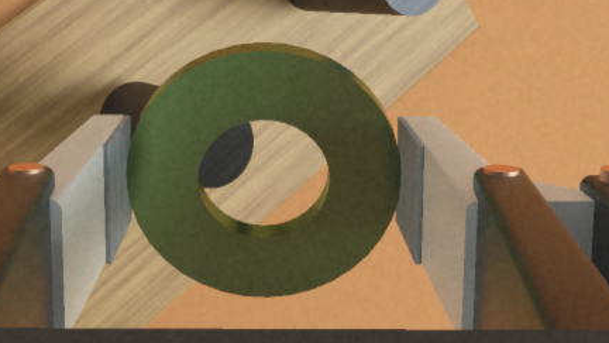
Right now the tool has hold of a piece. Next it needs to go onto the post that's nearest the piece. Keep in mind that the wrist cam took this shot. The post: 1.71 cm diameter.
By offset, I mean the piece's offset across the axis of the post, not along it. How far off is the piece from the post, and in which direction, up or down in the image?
1 mm down
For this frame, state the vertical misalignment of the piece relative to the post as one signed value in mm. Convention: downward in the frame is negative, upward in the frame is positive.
-1 mm
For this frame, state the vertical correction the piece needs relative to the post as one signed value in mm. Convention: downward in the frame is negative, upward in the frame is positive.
+1 mm
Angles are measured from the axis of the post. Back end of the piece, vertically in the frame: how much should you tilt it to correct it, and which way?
25°, up
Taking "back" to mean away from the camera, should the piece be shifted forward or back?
forward
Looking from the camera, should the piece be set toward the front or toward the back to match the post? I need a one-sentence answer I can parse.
It should be set toward the front.
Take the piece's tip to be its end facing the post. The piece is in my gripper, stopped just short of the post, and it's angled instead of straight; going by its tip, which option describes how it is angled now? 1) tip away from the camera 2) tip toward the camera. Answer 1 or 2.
1
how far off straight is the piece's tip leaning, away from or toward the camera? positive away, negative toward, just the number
+20°
